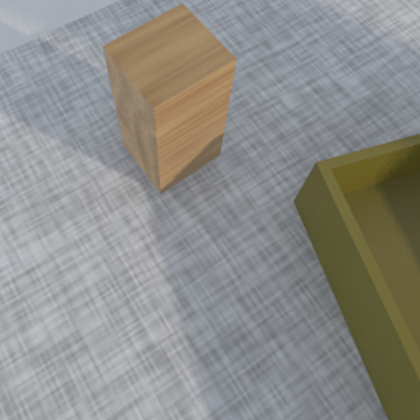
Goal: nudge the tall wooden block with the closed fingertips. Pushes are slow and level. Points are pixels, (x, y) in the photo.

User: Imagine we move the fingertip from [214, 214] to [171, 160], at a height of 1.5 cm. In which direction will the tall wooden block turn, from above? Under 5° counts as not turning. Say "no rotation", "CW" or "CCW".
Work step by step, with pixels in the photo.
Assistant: In the photo, it goes mostly up.
The center of mass is at [170, 109]. Projected to the push's height, it's at [171, 134].
The push's line passes left of the center of mass.
Pushing up, left of the center of mass, turns it clockwise.
Answer: CW
